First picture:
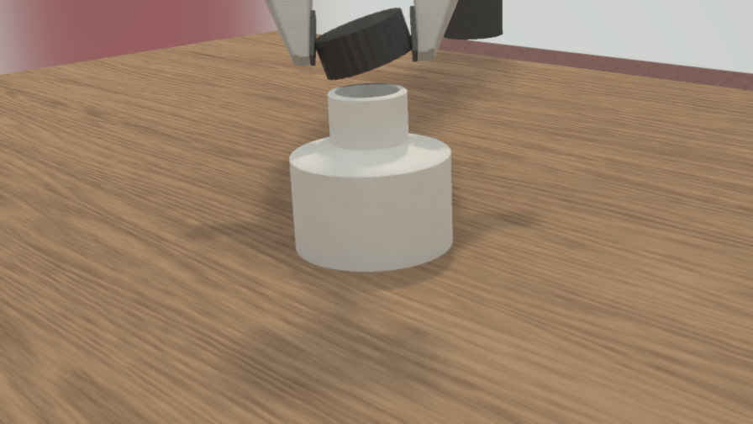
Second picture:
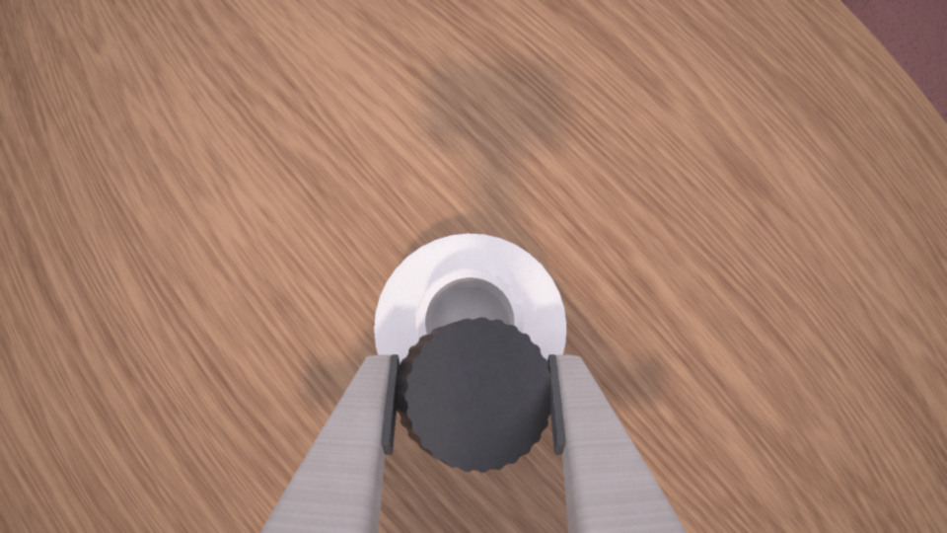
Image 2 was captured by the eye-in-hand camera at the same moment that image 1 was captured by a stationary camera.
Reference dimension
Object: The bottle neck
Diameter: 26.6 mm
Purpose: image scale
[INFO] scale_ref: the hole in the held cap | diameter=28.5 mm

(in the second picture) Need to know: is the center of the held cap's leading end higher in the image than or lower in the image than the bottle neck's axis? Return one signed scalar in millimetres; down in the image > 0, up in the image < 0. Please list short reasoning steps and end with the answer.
Bottom at (463, 392), bottle neck at (469, 321)
Gap along the axis ≈ 6.6 mm
Pushed straight on, it lands at (464, 391)
Its miss has a component of 69.8 px down in the image
Scale that way ≈ 4.13 px/mm
Offset = 69.8 / 4.13 = 16.9 mm
Final answer: 16.9
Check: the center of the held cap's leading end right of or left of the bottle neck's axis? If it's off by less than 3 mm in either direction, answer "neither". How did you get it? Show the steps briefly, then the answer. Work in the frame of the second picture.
Bottom at (463, 392), bottle neck at (469, 321)
Gap along the axis ≈ 6.6 mm
Pushed straight on, it lands at (464, 391)
Its miss has a component of 5.3 px left
Scale that way ≈ 4.14 px/mm
Offset = 5.3 / 4.14 = 1.3 mm
Final answer: neither
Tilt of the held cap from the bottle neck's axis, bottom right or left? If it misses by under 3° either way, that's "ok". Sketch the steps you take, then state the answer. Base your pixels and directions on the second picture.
Bottom at (463, 392)
10 mm back along its center line: (477, 394)
If it were straight, that would be at (463, 394)
The difference has a component of 14.6 px right
At about 4.77 px/mm, that's 14.6 / 4.77 = 3.1 mm
Its back end leans asin(3.1 / 10) = 18° that way, so its bottom points left
Final answer: Left
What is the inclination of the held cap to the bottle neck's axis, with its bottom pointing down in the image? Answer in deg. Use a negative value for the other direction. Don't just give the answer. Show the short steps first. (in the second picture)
Bottom at (463, 392)
10 mm back along its center line: (477, 394)
If it were straight, that would be at (463, 394)
The difference has a component of 0.1 px up in the image
At about 4.72 px/mm, that's 0.1 / 4.72 = 0.0 mm
Its back end leans asin(0.0 / 10) = 0° that way
Final answer: 0
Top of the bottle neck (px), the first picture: (367, 90)
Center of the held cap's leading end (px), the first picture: (370, 62)
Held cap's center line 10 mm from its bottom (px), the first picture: (360, 34)
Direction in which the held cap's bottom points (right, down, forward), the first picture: [0.35, 0.89, 0.31]
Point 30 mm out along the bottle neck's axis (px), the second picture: (468, 307)
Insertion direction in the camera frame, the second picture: [0.00, 0.19, 0.98]
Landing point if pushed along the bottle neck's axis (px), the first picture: (371, 80)
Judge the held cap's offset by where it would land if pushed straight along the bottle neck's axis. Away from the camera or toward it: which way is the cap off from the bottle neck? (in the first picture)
away
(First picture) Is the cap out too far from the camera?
Yes
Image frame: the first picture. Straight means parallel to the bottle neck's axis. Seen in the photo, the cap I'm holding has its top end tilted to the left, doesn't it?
Yes
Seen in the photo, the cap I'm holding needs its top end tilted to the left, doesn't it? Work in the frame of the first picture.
No
